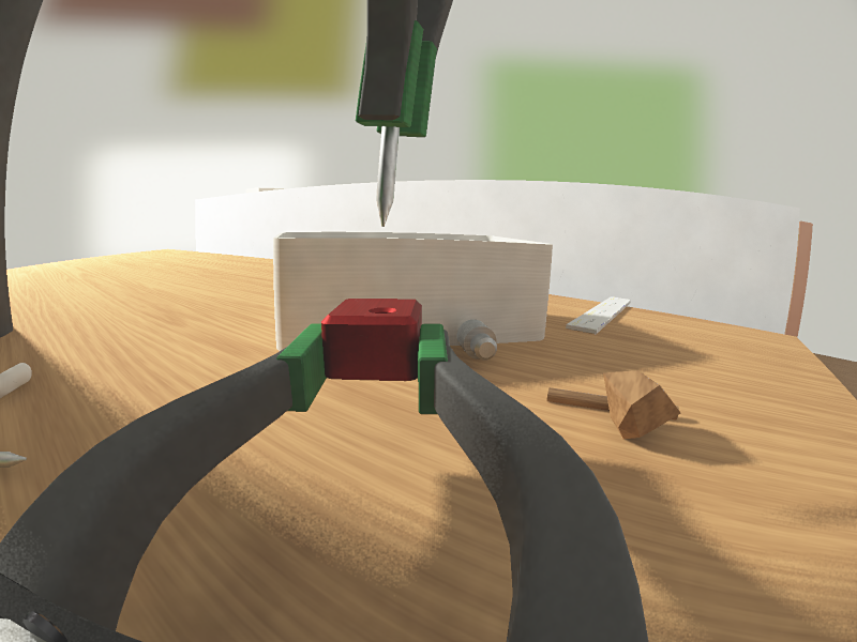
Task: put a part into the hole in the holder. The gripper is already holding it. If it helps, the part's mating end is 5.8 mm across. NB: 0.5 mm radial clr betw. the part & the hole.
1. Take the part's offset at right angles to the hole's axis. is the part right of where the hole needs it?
yes

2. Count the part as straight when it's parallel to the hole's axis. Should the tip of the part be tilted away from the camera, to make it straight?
Yes

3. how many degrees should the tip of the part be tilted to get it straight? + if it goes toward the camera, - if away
-7°

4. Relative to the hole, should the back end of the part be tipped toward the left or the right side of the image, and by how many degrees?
Toward the left side, 4 degrees

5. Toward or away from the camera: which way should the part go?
Toward the camera
